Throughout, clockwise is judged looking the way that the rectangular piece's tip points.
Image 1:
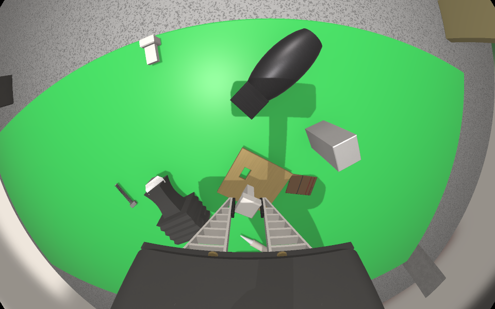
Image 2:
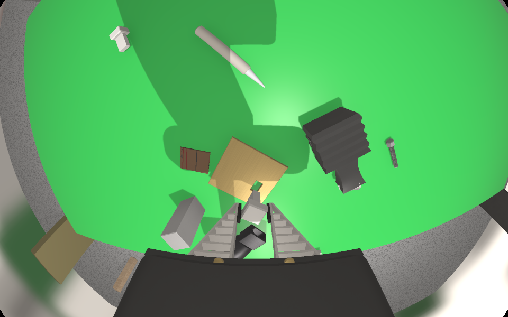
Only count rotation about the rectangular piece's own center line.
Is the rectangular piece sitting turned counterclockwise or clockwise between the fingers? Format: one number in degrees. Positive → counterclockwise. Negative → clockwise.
-27
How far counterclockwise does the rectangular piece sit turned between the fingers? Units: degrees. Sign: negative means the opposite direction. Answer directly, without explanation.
-27
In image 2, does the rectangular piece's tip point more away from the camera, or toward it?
Away
